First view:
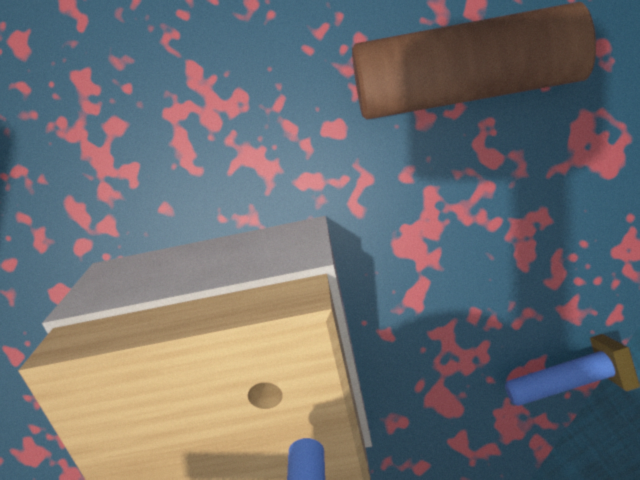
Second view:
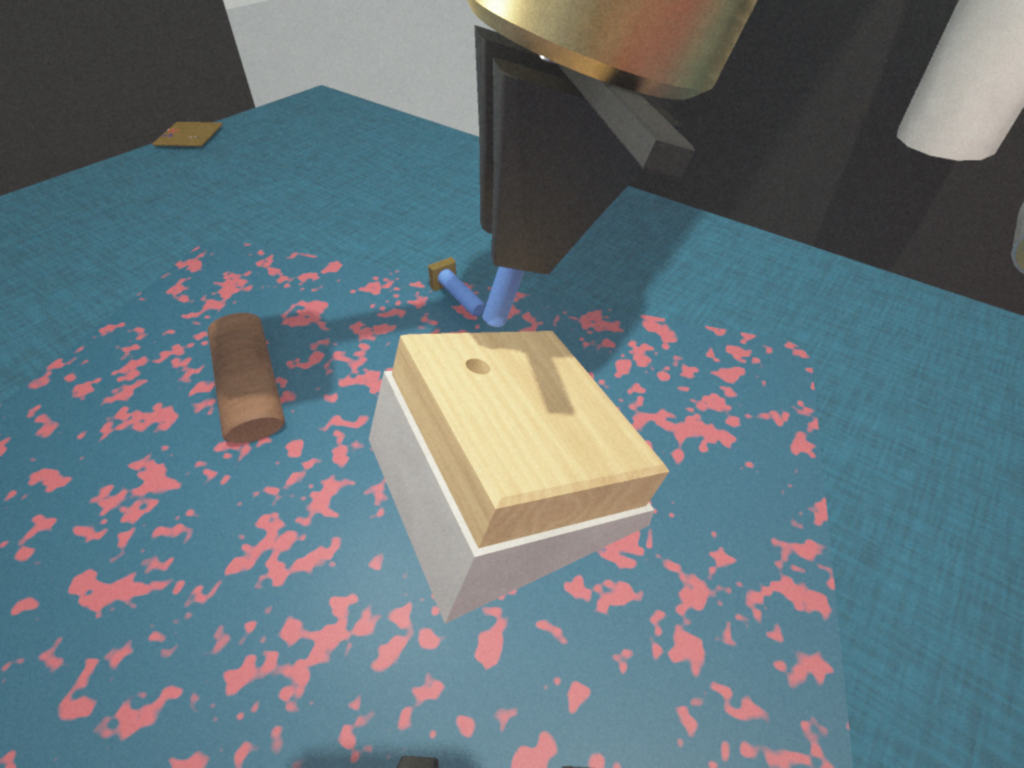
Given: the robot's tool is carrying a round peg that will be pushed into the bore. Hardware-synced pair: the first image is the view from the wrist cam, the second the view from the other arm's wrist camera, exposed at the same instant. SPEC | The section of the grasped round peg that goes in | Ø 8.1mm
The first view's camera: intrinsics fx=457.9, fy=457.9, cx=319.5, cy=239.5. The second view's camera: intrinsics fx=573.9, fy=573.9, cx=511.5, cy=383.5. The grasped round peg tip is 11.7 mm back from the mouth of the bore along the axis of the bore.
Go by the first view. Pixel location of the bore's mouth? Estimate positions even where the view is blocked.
(265, 395)
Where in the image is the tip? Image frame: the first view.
(306, 447)
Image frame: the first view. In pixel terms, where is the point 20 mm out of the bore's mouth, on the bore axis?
(259, 467)
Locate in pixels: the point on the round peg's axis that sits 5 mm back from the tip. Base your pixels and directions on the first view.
(306, 466)
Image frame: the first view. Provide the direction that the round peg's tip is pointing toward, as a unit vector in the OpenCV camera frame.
[-0.02, -0.42, 0.91]
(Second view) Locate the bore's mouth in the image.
(478, 366)
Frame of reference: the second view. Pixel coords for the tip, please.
(493, 321)
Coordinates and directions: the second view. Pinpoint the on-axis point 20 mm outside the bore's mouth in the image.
(494, 315)
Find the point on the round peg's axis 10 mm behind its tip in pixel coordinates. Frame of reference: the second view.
(502, 296)
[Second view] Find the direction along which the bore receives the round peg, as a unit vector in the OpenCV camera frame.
[-0.30, 0.76, 0.57]
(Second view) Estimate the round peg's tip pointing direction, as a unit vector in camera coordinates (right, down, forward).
[-0.30, 0.75, 0.59]
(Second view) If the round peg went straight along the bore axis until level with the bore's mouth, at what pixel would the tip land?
(483, 349)
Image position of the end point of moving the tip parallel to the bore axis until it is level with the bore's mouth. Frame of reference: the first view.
(305, 408)
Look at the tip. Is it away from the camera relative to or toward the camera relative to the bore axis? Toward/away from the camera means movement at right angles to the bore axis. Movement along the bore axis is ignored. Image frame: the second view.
Away
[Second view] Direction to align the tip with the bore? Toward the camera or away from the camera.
Toward
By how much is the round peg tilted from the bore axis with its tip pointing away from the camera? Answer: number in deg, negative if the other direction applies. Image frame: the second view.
1
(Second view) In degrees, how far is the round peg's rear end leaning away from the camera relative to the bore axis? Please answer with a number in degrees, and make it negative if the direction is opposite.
-1
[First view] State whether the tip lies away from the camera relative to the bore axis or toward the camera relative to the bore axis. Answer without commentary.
Away
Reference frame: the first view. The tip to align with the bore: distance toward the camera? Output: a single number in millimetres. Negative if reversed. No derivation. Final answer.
4.1
